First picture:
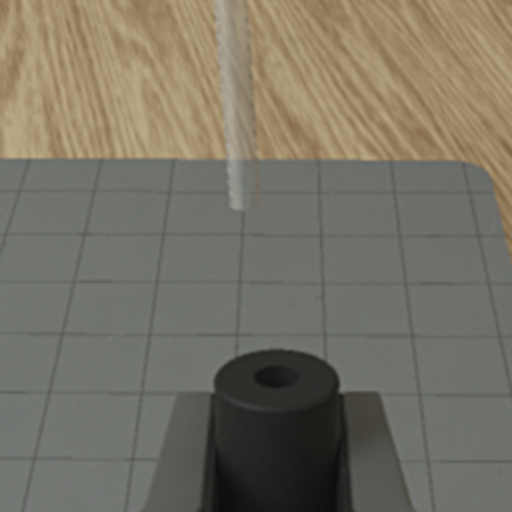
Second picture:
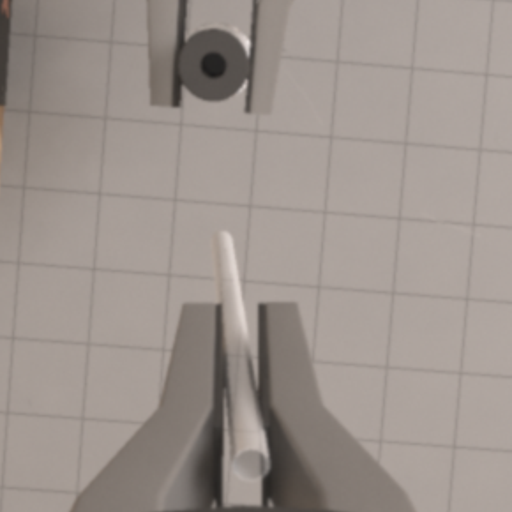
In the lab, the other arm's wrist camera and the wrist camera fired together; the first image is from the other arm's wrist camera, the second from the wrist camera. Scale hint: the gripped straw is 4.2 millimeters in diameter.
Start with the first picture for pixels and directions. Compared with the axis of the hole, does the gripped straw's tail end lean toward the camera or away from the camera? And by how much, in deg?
Away, 4 degrees

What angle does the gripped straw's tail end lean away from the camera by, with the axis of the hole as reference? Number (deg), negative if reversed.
4

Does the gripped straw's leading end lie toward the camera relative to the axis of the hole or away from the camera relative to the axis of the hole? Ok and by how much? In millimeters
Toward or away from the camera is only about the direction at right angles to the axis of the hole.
Away, 34 mm

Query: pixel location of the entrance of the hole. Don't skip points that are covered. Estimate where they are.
x=276, y=376

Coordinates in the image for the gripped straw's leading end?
x=246, y=205

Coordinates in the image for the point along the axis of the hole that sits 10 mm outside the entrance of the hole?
x=275, y=296

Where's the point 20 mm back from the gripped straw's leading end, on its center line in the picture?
x=234, y=53

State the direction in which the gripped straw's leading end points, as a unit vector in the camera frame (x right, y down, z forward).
[0.06, 0.90, 0.44]

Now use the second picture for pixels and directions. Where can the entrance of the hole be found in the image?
x=213, y=65

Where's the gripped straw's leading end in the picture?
x=221, y=241

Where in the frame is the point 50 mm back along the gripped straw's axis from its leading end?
x=232, y=324

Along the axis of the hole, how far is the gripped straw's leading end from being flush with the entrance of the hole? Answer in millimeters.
8 mm

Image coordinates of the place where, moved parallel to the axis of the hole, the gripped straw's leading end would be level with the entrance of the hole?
x=222, y=234

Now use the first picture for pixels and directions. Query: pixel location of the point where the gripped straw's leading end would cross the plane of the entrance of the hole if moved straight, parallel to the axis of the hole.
x=247, y=258
